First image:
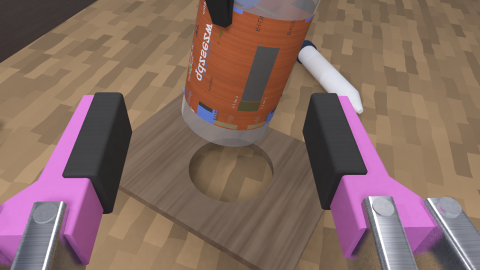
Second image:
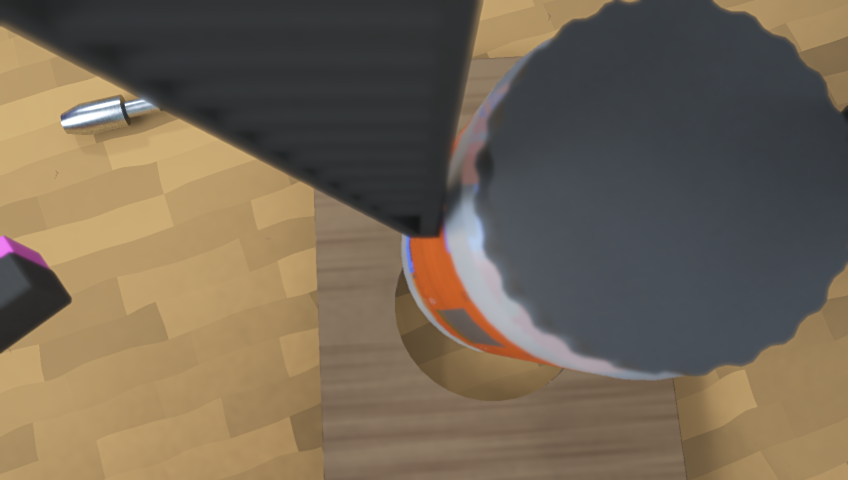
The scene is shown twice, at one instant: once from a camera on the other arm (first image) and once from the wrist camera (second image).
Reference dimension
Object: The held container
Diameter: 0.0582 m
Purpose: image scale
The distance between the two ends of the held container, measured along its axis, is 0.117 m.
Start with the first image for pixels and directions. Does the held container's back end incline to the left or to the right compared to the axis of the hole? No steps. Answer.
Right
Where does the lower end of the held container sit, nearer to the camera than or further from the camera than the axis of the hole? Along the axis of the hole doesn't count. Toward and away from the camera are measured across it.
Further
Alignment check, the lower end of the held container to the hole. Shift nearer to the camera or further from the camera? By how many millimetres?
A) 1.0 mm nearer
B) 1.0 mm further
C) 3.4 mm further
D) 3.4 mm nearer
D
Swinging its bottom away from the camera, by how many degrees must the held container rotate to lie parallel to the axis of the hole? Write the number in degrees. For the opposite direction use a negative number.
-0.7
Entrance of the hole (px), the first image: [231, 167]
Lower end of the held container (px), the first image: [225, 116]
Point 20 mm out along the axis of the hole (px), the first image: [232, 148]
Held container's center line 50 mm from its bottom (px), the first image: [243, 51]
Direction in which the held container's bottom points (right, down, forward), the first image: [-0.24, 0.71, 0.66]
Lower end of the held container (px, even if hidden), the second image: [504, 249]
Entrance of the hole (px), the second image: [490, 303]
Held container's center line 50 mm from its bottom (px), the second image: [552, 230]
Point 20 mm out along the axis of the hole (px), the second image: [496, 291]
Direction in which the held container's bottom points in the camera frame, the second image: [-0.11, 0.09, 0.99]
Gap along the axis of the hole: 46.2 mm
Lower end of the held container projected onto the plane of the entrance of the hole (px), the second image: [488, 284]
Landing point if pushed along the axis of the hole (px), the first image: [223, 163]
